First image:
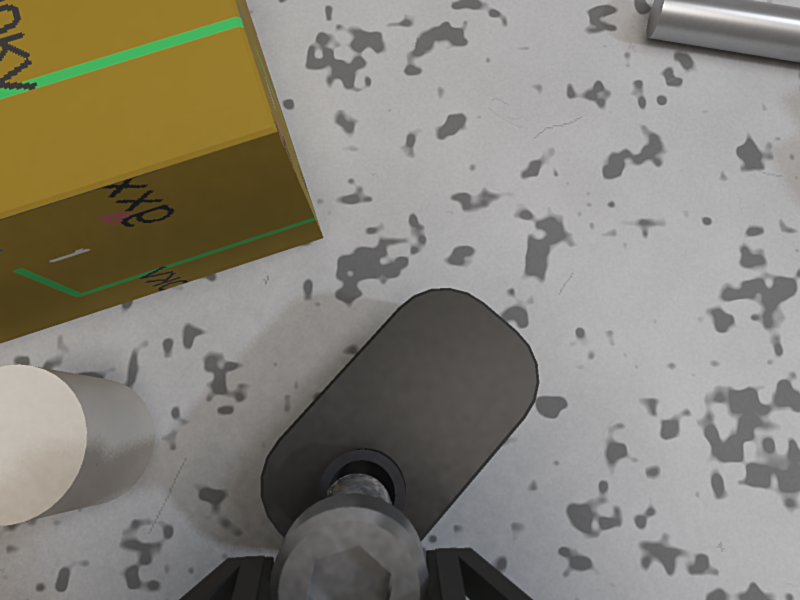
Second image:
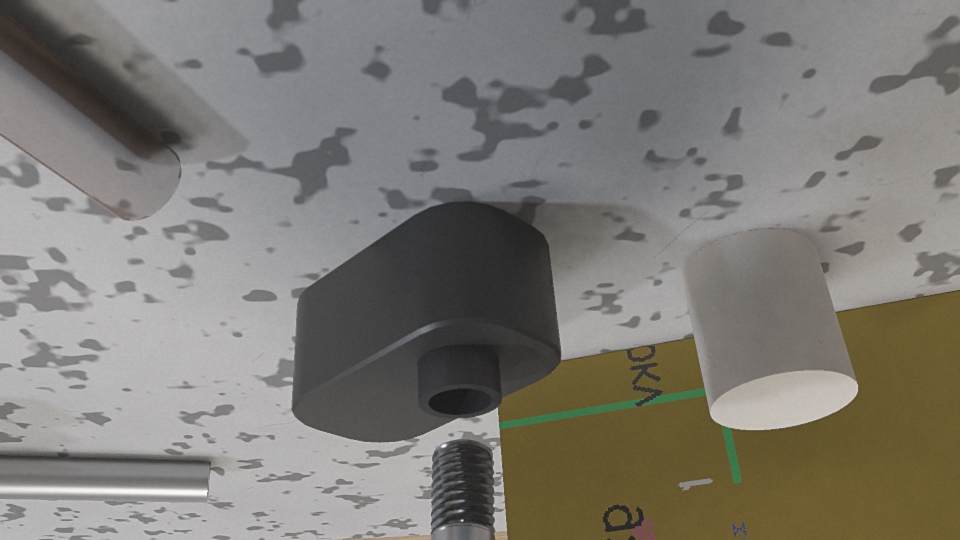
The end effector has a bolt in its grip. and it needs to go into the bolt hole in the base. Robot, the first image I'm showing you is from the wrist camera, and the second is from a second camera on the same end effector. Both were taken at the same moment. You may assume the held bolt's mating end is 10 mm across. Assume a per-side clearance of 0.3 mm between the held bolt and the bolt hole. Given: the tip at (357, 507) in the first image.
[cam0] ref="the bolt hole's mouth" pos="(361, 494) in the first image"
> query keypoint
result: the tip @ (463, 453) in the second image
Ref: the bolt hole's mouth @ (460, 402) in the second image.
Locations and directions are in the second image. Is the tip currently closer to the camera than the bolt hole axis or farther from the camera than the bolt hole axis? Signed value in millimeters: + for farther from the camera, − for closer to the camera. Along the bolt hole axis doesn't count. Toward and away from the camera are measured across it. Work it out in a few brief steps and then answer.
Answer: Tip at (463, 453), bolt hole at (460, 402)
Gap along the axis ≈ 9.3 mm
Pushed straight in, it lands at (460, 400)
Its miss has a component of 2.1 px closer to the camera
Scale that way ≈ 2.48 px/mm
Offset = 2.1 / 2.48 = 0.8 mm
So: -0.8
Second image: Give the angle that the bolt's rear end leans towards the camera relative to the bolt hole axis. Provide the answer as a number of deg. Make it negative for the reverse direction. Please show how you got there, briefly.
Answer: If it were straight, the bolt would be seen about 69° from end-on
It's seen about 61° from end-on
Its rear end leans 69 - 61 = 8° closer to the camera, so its tip points farther from the camera
So: 8
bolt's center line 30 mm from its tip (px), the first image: (349, 589)
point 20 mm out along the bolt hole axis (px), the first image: (350, 509)
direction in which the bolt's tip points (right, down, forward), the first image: [-0.04, 0.06, 1.00]
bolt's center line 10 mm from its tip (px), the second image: (462, 512)
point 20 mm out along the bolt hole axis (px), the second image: (466, 521)
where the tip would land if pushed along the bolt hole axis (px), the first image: (361, 500)
